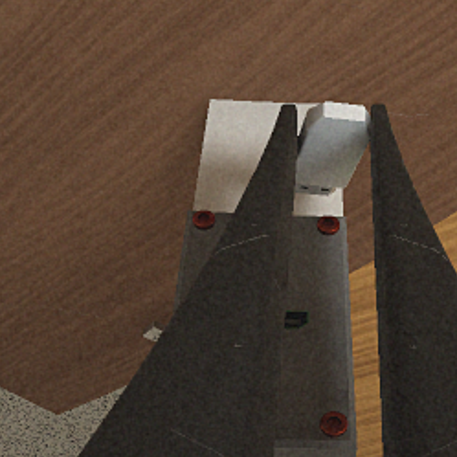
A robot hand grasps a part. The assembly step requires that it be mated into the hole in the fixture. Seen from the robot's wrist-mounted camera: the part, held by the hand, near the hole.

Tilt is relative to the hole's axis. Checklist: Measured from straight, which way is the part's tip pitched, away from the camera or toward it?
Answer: The tip is pitched 16° away from the camera.

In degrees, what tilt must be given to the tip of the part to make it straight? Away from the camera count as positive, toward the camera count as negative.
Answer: -16°

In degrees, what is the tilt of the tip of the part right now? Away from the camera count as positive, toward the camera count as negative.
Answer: +16°

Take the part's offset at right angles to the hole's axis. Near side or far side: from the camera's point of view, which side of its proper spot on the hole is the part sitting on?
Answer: Far side

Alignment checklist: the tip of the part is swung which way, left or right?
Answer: left

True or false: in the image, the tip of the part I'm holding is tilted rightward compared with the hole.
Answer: False

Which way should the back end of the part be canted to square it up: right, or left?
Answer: It should be canted left.

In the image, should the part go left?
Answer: Yes
